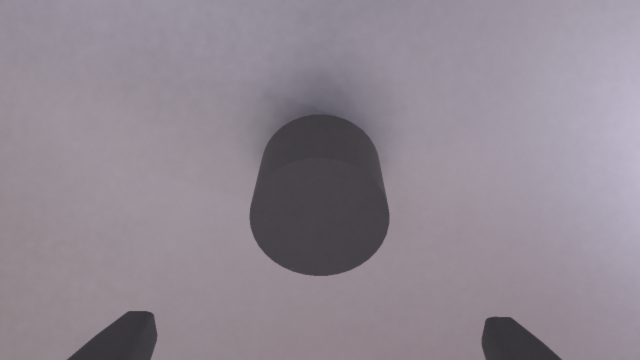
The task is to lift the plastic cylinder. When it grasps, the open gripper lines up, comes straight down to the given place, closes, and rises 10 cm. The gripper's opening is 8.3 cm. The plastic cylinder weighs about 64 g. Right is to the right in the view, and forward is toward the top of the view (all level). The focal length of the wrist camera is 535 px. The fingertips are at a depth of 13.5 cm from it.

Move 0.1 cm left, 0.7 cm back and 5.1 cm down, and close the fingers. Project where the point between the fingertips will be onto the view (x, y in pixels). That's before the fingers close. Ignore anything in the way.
(318, 235)

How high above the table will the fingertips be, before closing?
4.3 cm

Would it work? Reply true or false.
false
